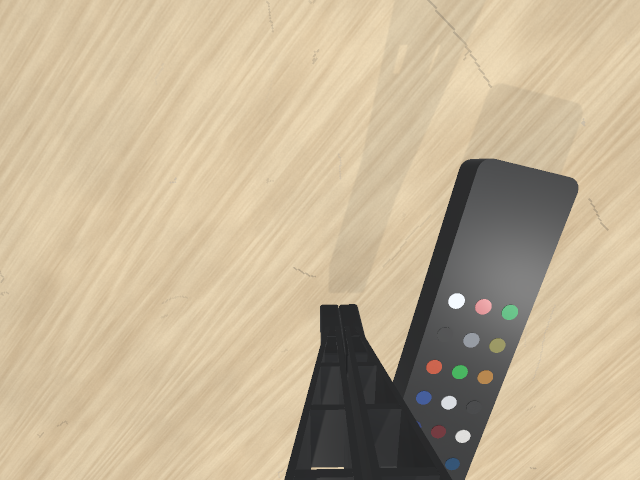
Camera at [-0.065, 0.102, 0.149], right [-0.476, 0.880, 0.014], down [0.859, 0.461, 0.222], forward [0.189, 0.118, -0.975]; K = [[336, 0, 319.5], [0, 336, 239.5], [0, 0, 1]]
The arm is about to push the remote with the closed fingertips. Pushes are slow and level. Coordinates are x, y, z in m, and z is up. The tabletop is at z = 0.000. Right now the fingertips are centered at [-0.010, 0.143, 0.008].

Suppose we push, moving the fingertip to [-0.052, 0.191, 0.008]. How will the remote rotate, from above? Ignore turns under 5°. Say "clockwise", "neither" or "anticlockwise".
clockwise
